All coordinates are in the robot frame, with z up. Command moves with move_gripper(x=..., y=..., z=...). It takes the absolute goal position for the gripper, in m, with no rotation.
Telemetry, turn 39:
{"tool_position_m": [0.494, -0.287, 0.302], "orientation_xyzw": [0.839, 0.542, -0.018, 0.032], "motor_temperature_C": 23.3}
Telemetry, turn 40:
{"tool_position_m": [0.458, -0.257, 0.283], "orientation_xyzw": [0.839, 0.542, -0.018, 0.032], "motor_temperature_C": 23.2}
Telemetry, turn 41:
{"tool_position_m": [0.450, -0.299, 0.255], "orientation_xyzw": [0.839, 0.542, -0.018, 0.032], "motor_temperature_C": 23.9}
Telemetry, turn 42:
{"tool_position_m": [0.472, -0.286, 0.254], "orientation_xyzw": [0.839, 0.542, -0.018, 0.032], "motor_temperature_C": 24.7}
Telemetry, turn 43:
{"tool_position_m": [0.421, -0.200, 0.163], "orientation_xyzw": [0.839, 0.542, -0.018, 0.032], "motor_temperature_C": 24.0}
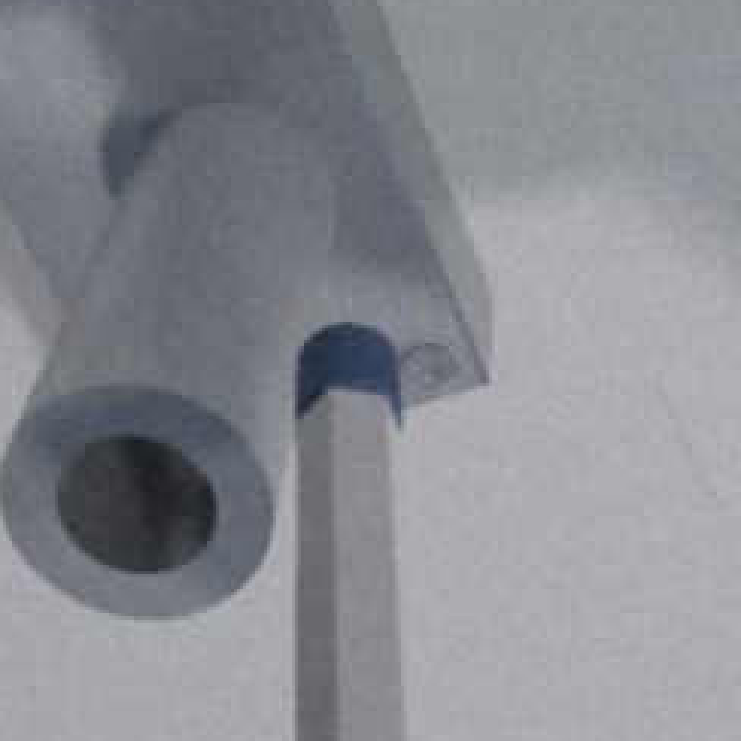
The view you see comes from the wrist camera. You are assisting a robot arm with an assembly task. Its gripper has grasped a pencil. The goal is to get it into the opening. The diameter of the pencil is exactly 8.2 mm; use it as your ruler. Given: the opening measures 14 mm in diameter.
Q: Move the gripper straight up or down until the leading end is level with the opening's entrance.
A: move_gripper(x=0.421, y=-0.200, z=0.161)

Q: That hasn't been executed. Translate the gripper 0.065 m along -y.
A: move_gripper(x=0.421, y=-0.265, z=0.163)

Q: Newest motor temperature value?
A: 24.0 C

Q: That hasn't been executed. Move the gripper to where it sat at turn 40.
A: move_gripper(x=0.458, y=-0.257, z=0.283)
